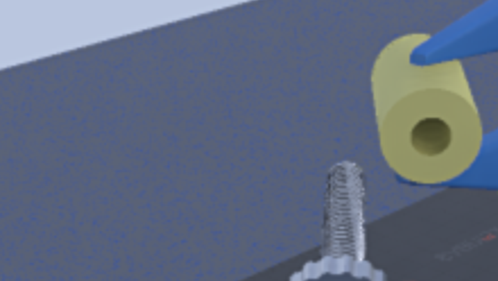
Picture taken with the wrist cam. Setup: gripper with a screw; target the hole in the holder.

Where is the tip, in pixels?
[346, 179]
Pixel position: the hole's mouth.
[431, 136]
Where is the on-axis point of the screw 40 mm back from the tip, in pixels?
[341, 280]
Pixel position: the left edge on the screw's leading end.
[327, 181]
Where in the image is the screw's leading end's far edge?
[349, 196]
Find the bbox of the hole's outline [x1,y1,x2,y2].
[410, 117, 451, 155]
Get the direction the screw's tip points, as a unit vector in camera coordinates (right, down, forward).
[0.02, -0.47, 0.88]
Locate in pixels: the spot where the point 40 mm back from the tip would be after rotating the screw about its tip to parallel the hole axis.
[353, 277]
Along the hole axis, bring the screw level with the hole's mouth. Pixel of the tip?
[343, 139]
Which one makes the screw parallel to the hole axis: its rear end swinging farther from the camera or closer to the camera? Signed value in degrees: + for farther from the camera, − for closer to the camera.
0
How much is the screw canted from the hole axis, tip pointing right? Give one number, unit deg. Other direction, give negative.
3
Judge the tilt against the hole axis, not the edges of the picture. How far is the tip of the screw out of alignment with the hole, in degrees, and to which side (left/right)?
3 degrees, right
